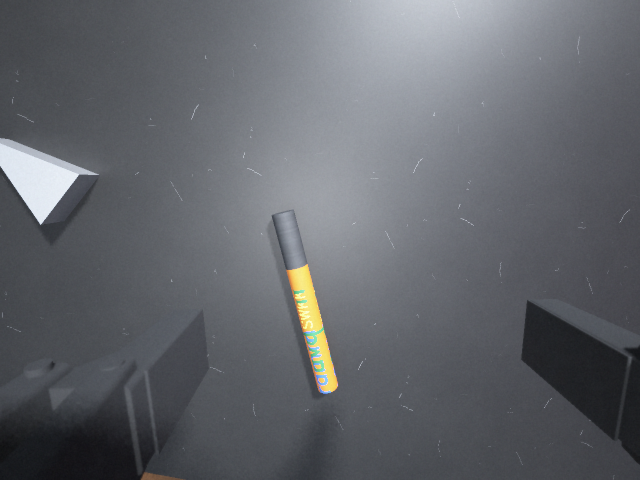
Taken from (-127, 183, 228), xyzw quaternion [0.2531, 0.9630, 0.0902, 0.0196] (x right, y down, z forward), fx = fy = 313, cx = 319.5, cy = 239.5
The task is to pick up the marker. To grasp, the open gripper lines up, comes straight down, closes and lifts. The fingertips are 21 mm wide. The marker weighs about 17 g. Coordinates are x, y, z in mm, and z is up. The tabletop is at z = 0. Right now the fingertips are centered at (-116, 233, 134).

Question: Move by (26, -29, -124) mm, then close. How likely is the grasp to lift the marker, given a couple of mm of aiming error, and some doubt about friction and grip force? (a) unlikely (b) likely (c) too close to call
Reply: c

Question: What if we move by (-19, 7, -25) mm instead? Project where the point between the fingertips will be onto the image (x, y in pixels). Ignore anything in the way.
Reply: (406, 297)

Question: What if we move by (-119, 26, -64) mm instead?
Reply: (577, 206)

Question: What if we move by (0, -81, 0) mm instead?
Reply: (231, 104)

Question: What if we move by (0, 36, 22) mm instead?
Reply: (438, 479)

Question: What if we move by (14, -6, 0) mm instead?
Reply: (316, 339)

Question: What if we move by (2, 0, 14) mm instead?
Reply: (365, 363)

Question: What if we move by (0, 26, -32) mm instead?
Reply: (382, 348)
